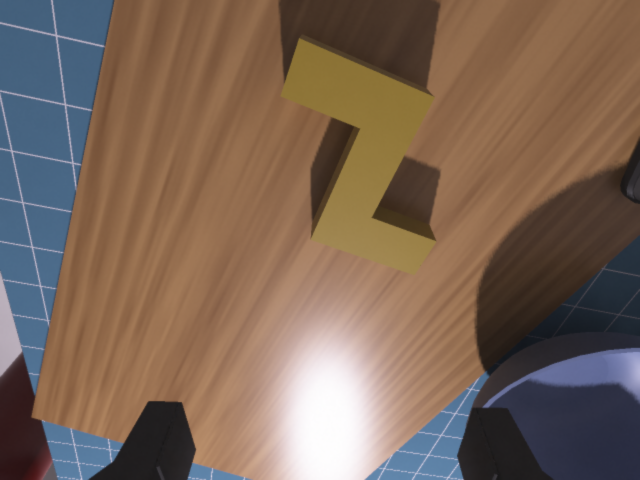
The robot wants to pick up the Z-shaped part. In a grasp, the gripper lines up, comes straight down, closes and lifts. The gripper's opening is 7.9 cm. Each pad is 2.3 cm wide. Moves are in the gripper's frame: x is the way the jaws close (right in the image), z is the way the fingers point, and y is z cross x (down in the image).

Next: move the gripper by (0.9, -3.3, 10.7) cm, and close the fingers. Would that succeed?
Yes.

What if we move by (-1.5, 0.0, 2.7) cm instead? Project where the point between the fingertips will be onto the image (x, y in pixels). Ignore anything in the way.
(282, 356)

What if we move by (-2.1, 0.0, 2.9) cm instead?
(266, 349)

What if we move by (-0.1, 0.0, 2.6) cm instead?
(322, 359)

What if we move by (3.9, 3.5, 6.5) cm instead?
(409, 346)
